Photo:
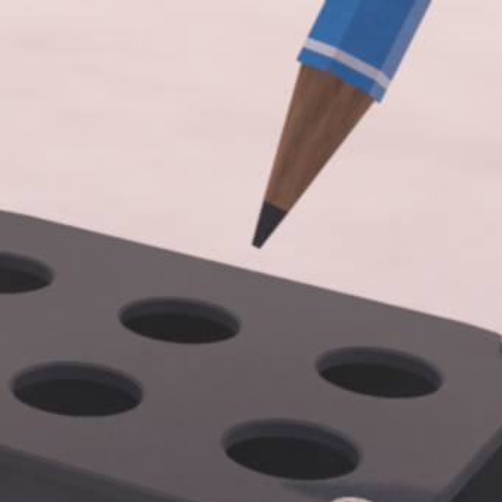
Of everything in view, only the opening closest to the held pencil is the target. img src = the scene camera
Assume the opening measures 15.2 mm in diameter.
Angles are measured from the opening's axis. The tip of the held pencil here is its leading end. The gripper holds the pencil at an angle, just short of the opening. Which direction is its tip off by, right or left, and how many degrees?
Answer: Left, 20 degrees

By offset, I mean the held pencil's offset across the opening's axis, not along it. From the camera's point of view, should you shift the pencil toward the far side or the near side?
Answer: The near side

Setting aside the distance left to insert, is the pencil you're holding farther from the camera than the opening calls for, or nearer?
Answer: Farther

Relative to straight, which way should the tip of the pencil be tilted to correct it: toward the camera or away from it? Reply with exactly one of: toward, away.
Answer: away

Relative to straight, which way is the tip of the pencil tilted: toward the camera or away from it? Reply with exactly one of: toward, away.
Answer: toward

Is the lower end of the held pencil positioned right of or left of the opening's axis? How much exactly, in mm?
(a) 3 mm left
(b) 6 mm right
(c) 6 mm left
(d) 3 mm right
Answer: c

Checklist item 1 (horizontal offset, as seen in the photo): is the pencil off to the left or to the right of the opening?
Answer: Left
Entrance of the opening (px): (292, 448)
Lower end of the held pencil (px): (255, 247)
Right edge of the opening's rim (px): (360, 456)
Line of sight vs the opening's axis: 66°
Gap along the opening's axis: 22 mm
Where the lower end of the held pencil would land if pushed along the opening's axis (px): (234, 437)
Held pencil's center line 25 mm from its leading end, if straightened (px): (280, 15)
